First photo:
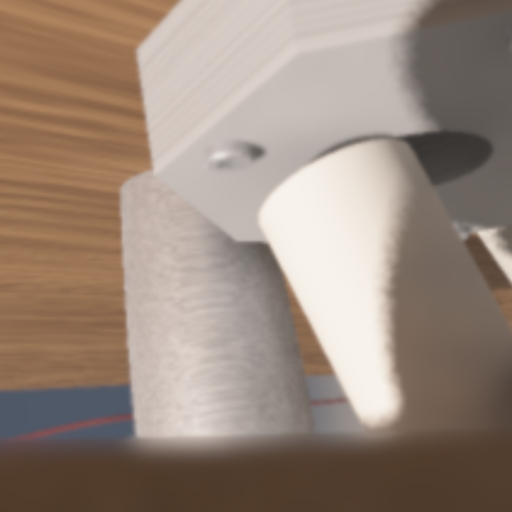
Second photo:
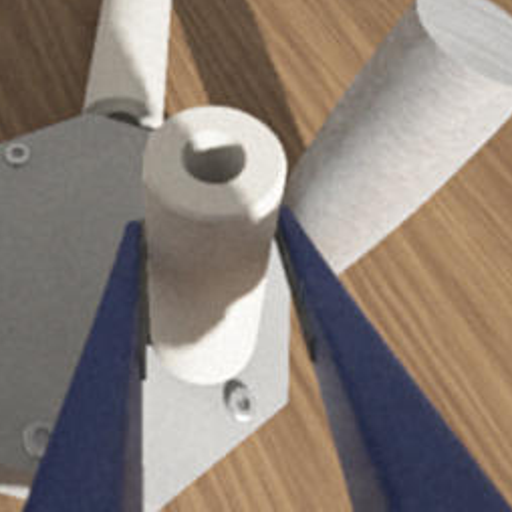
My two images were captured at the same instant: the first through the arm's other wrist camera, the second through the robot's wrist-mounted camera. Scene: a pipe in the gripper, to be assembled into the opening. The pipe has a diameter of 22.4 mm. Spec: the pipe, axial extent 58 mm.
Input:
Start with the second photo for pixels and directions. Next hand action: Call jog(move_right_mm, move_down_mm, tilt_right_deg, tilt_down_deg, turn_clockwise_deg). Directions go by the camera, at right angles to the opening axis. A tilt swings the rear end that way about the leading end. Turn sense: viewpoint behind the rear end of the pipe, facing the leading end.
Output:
jog(-8.9, -7.8, 17, 2, 0)
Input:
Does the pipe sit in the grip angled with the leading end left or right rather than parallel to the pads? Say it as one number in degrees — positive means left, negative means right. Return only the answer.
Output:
+5
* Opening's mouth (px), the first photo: [412, 164]
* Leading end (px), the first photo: [337, 188]
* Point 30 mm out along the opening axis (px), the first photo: [451, 373]
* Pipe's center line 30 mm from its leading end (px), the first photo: [443, 386]
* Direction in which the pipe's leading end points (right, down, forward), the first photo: [-0.48, -0.86, 0.17]
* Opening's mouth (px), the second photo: [158, 293]
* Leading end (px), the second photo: [203, 328]
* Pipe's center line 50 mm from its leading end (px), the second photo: [212, 185]
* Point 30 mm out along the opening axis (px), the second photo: [203, 223]
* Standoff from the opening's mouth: 3.5 mm
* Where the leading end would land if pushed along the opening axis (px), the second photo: [197, 334]
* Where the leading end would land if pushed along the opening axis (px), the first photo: [333, 163]
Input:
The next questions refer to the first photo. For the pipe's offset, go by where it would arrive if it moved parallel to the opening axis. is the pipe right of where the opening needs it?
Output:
no
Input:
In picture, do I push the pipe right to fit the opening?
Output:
Yes
